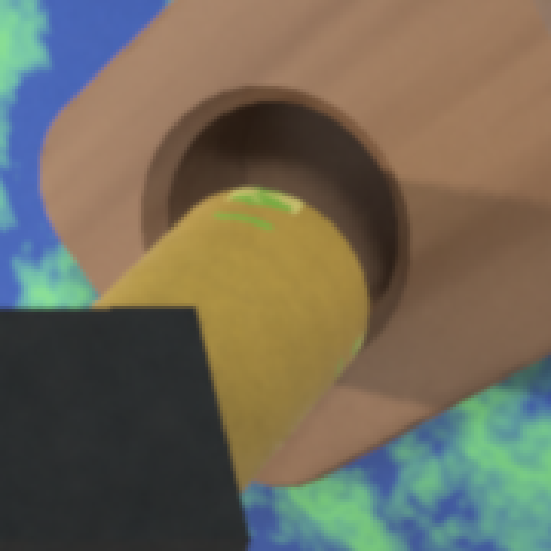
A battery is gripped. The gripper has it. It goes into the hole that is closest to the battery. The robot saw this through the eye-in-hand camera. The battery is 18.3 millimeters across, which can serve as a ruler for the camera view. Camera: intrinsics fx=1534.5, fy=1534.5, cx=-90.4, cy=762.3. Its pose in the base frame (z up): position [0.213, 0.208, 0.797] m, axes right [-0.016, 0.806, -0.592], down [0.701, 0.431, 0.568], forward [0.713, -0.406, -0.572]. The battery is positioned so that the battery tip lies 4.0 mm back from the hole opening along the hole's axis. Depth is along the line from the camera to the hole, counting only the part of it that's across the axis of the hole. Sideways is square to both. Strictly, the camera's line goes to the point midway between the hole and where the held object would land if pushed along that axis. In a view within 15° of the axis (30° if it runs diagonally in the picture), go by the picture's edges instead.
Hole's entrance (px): (268, 238)
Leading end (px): (265, 293)
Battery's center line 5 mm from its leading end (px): (238, 322)
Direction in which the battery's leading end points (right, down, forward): [0.57, -0.64, 0.52]
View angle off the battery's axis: 38°
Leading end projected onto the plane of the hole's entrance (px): (286, 274)
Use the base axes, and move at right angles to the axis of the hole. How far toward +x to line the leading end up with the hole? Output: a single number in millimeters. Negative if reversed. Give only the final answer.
-3
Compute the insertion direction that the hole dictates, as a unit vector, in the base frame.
[0.00, 0.00, -1.00]
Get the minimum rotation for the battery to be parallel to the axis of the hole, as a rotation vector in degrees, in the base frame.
[2, -5, 0]
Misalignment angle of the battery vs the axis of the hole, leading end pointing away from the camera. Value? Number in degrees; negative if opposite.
-3
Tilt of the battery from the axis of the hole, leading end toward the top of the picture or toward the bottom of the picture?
Up
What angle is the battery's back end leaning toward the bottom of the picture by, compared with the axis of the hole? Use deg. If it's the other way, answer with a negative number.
4
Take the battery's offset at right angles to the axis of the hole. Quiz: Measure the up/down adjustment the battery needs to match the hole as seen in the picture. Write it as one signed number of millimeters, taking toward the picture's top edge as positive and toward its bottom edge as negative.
+3 mm
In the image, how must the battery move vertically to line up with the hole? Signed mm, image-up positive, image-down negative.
+3 mm
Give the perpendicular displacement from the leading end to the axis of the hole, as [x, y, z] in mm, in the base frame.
[-2.6, -2.2, 0.0]
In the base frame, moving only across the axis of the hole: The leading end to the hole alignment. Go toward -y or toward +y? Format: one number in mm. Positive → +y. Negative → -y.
-2
